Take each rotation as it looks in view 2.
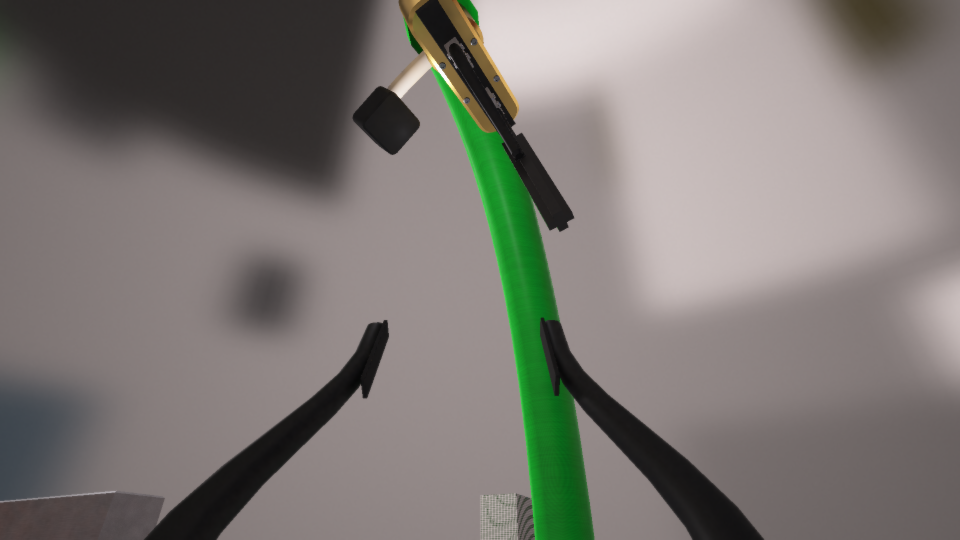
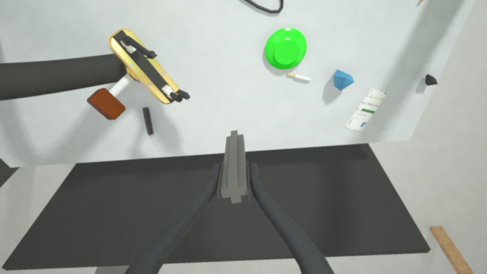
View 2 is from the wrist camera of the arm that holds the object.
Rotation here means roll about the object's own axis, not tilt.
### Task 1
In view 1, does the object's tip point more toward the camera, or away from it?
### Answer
toward
